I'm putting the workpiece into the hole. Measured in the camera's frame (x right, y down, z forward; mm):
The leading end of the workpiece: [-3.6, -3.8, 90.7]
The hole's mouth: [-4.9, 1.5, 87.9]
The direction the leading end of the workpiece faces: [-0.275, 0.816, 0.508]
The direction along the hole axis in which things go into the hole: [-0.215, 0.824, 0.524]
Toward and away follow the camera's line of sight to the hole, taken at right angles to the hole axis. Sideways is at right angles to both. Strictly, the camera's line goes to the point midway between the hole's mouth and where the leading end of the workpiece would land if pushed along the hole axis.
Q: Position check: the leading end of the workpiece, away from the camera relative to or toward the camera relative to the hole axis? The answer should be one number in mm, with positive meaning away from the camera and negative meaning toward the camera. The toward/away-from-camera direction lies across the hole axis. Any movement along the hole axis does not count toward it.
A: 5.2
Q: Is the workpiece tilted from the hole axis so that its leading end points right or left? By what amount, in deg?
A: left, 3°
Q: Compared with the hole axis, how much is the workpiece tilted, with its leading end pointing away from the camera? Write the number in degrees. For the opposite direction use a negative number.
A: -1
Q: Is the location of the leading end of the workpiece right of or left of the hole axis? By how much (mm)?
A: right, 0.3 mm
